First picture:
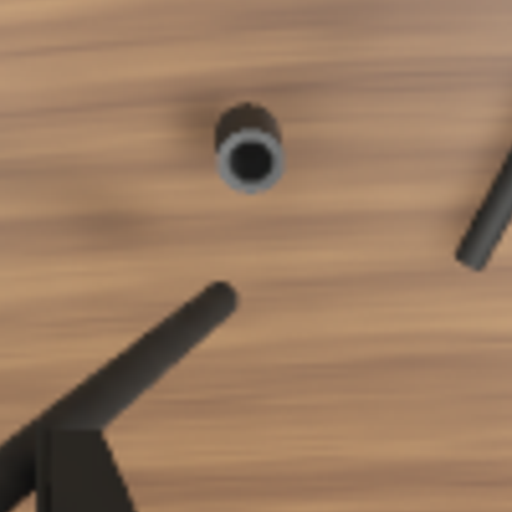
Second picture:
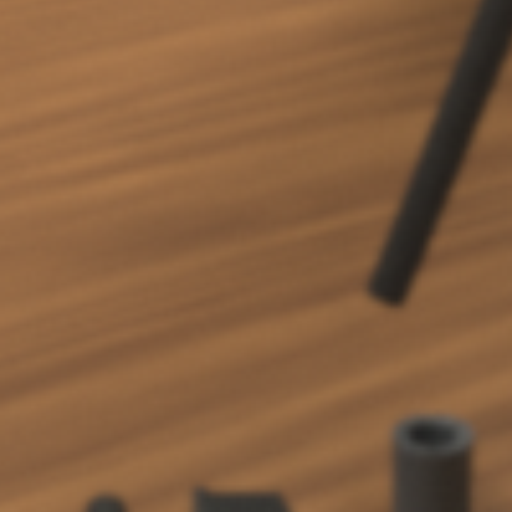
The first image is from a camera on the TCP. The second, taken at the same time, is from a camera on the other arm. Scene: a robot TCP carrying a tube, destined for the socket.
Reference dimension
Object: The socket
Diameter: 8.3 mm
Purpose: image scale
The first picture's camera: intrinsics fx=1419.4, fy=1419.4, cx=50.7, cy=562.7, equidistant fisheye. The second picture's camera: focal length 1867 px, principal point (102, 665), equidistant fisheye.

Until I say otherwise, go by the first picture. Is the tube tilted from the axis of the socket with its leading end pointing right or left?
right
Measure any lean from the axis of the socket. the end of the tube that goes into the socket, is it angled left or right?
right
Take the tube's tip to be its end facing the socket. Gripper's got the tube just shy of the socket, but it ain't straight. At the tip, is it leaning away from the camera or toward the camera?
Away
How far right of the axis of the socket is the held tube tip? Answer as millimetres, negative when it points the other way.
-7.3
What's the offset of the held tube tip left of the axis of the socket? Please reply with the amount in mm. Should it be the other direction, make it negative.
+7.3
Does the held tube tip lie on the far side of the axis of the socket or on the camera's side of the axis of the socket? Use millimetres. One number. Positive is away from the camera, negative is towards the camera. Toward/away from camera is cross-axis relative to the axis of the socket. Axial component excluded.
+21.6
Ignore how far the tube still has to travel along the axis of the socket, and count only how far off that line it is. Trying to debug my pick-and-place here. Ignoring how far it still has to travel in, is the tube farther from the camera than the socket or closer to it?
Farther
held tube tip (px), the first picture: (220, 299)
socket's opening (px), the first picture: (250, 162)
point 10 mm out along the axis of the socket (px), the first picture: (253, 181)
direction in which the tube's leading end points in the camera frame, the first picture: [0.34, -0.36, 0.87]
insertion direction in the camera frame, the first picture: [0.09, -0.59, 0.80]
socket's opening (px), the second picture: (432, 433)
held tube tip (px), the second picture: (385, 295)
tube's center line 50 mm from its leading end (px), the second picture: (496, 22)
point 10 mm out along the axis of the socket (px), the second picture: (433, 376)
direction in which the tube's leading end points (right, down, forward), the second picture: [-0.26, 0.72, 0.65]
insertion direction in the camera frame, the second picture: [0.08, 0.81, 0.59]
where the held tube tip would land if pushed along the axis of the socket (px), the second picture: (386, 369)
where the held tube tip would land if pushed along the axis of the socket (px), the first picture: (219, 269)
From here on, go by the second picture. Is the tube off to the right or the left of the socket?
It's off to the left.
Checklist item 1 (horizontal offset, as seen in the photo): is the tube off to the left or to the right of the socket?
Left
